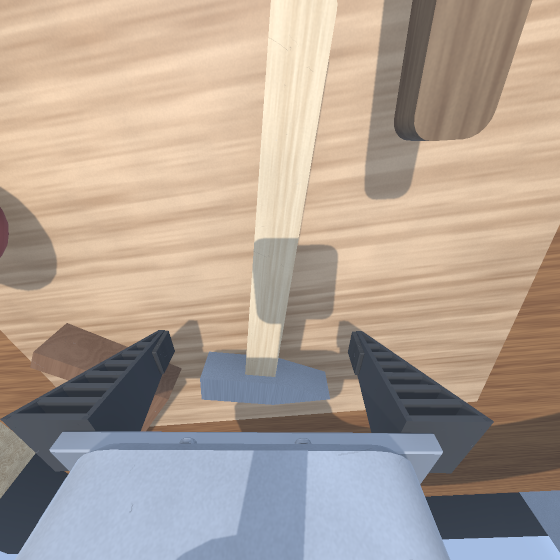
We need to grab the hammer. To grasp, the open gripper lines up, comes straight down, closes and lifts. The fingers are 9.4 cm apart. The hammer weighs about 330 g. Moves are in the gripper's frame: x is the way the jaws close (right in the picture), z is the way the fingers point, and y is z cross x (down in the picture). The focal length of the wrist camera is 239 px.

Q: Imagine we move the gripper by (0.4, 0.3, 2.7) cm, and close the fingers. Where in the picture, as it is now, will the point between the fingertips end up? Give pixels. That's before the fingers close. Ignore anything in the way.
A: (270, 313)

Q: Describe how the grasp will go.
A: It's held firmly, and lifts cleanly.

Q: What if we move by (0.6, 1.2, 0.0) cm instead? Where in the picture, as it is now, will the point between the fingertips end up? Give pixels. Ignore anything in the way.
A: (272, 357)

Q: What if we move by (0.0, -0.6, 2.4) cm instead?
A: (263, 305)

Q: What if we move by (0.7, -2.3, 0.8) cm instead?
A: (275, 296)
